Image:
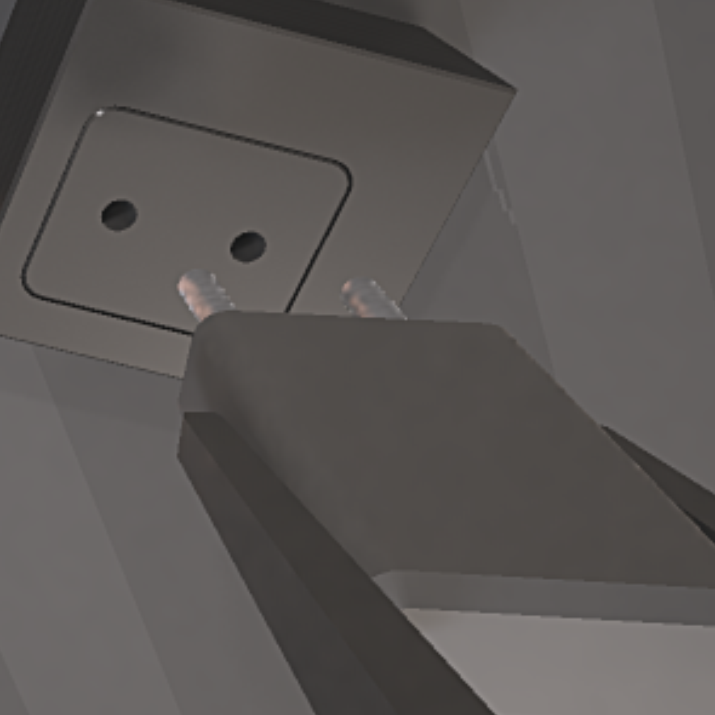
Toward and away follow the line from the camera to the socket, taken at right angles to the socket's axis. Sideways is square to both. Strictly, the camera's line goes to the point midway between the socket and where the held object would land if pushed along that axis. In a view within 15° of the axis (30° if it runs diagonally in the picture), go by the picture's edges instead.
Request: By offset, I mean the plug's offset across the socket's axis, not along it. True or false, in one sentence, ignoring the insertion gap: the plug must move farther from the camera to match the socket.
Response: True, it must move farther from the camera.

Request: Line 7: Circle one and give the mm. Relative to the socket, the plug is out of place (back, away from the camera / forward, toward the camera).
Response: Forward, toward the camera, 4.5 mm

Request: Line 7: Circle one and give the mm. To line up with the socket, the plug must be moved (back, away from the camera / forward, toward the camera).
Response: Back, away from the camera, 4.5 mm

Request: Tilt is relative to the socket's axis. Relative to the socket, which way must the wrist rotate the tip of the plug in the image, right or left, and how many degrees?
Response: Left, 2 degrees

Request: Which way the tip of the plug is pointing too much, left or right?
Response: It points too much to the right.

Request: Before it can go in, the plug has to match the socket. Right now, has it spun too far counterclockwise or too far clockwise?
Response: counterclockwise

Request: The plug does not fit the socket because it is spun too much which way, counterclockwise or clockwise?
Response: counterclockwise

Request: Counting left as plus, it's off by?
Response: -4.8 mm

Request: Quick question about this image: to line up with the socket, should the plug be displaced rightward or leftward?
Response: It should be displaced leftward.
